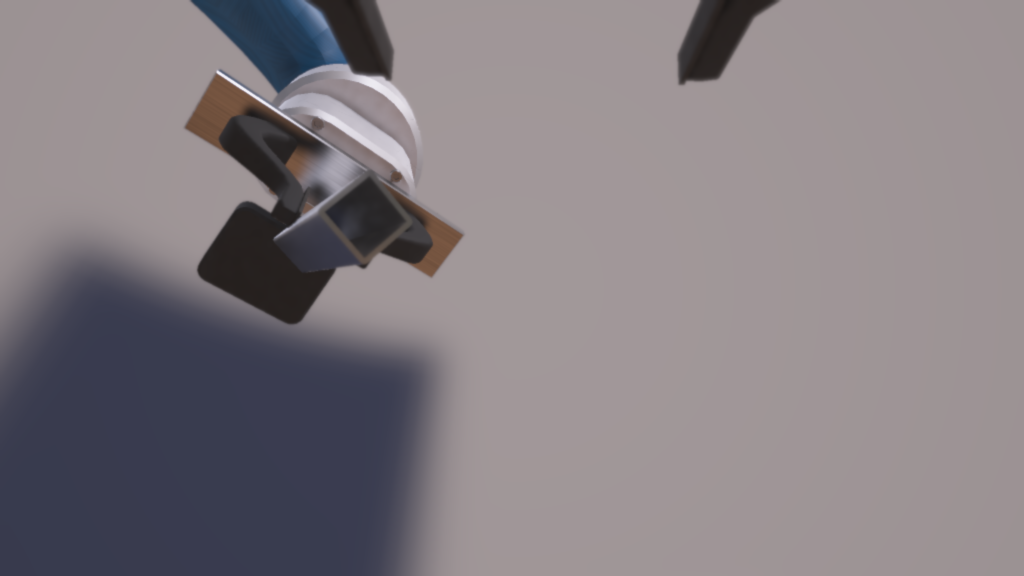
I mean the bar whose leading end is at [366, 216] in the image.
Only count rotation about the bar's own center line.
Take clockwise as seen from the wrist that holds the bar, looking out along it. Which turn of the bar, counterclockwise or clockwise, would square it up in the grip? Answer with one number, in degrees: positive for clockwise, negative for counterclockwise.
19

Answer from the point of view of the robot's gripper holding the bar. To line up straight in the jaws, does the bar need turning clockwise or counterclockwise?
Clockwise
